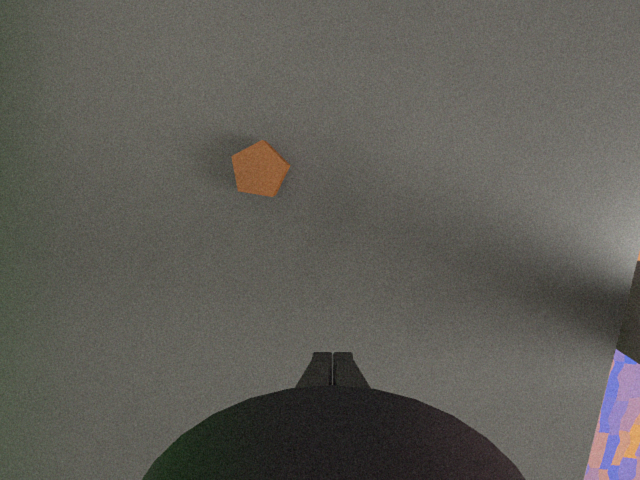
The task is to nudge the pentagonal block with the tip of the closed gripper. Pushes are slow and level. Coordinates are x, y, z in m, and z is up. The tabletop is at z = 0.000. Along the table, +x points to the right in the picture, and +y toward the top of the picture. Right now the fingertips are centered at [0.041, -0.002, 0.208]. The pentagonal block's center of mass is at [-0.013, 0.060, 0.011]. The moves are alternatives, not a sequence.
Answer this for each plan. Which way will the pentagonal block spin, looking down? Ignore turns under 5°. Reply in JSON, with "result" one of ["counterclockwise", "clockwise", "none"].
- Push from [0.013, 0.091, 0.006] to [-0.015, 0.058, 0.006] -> {"result": "none"}
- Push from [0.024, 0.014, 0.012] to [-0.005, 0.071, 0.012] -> {"result": "counterclockwise"}
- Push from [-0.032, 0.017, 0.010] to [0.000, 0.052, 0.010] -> {"result": "counterclockwise"}
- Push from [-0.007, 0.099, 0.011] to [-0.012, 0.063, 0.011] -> {"result": "none"}
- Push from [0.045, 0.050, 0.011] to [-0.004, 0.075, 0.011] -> {"result": "counterclockwise"}
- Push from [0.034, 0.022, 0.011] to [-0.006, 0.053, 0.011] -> {"result": "none"}
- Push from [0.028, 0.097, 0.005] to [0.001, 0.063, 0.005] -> {"result": "clockwise"}
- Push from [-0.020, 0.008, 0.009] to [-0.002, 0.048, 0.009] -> {"result": "counterclockwise"}
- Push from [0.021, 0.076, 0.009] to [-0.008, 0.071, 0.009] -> {"result": "counterclockwise"}
